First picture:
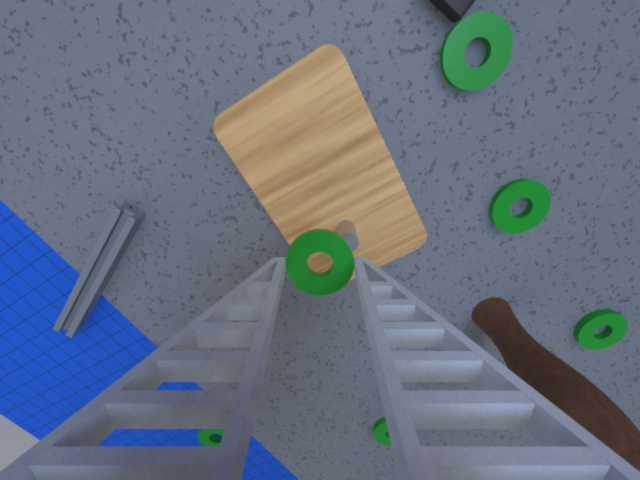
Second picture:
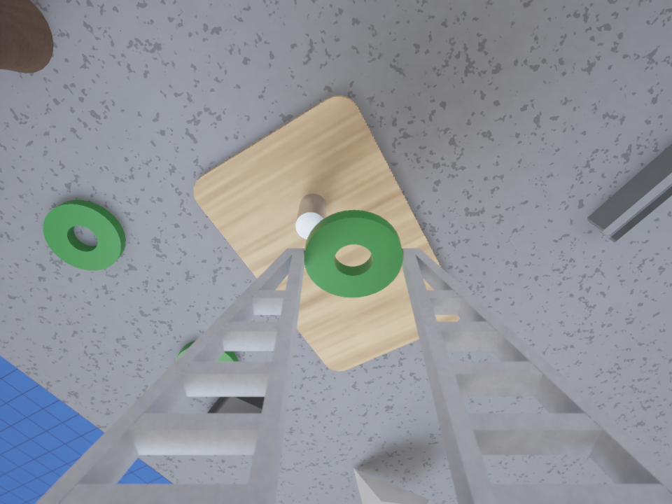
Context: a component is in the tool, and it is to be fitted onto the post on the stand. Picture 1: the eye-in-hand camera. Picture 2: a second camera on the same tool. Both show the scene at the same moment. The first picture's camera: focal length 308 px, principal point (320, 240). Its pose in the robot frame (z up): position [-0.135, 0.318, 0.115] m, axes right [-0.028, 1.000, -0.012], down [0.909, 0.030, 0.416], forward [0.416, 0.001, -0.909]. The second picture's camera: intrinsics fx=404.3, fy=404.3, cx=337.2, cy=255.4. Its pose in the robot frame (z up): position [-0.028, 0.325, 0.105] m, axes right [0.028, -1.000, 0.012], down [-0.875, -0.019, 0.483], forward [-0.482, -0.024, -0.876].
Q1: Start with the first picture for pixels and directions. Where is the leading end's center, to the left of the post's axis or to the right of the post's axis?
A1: Left
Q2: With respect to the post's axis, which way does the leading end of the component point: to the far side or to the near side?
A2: Far side
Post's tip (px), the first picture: (348, 243)
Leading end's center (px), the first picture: (320, 260)
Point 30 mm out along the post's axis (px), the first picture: (354, 280)
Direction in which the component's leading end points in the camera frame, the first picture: [0.00, -0.31, 0.95]
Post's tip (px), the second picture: (310, 226)
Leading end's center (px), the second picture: (352, 251)
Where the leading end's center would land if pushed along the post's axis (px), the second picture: (350, 226)
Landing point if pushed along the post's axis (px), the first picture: (320, 242)
